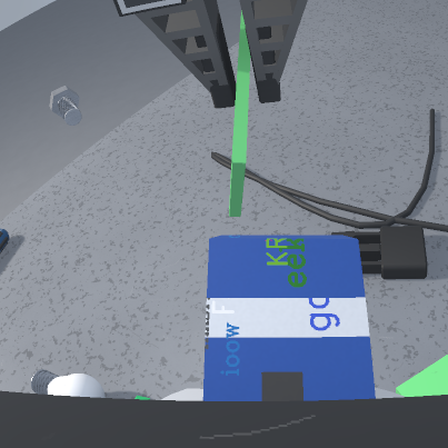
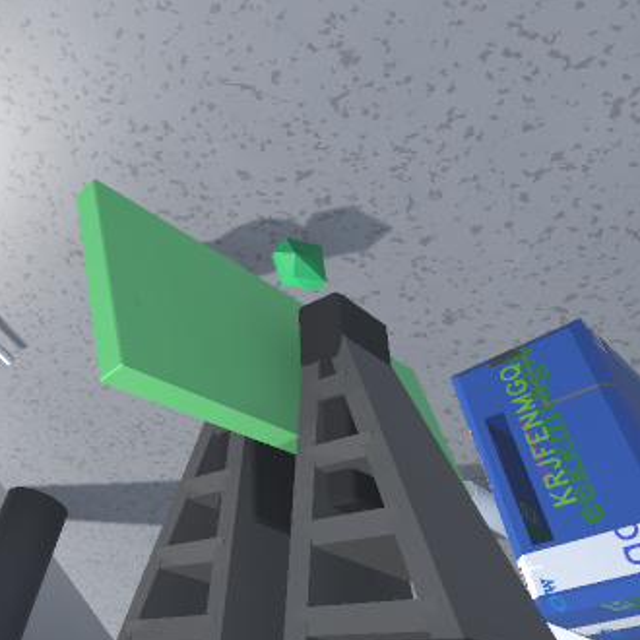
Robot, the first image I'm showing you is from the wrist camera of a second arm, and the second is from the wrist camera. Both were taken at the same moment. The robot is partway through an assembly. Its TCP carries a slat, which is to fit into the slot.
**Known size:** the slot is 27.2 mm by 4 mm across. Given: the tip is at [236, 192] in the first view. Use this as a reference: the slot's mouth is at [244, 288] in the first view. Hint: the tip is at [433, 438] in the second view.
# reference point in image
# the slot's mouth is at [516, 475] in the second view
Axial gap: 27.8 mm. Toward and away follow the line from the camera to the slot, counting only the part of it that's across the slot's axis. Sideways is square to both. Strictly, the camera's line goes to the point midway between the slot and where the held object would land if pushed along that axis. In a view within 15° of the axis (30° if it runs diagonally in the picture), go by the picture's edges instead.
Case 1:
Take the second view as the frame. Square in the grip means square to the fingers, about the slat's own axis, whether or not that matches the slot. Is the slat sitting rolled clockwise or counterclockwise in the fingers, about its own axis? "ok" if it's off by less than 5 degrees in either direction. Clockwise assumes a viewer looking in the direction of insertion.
Counterclockwise

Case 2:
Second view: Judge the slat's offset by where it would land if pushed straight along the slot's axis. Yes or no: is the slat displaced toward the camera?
No

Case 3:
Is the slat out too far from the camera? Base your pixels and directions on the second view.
Yes

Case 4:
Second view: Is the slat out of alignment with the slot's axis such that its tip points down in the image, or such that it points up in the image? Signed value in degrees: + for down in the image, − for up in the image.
-2

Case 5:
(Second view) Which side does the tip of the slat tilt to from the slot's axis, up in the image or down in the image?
Up

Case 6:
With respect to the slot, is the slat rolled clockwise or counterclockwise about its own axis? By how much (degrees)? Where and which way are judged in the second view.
Counterclockwise, 3 degrees

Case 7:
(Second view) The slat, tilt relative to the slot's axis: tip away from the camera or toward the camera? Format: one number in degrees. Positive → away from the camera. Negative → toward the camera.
6

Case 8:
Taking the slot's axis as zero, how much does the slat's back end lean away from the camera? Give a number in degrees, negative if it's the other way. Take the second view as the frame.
-6
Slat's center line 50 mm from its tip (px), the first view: [243, 61]
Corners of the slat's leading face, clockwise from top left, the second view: [398, 379], [414, 370], [475, 506], [455, 513]
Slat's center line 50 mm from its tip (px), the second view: [261, 352]
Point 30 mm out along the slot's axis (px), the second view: [437, 426]
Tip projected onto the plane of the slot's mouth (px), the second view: [507, 481]
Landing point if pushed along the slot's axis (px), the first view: [235, 287]

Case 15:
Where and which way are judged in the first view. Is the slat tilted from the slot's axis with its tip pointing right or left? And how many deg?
Left, 2 degrees

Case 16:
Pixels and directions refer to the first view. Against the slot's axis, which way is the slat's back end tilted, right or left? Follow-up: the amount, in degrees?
Right, 2 degrees

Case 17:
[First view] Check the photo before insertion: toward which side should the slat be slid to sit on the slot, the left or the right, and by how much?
The right, 2 mm
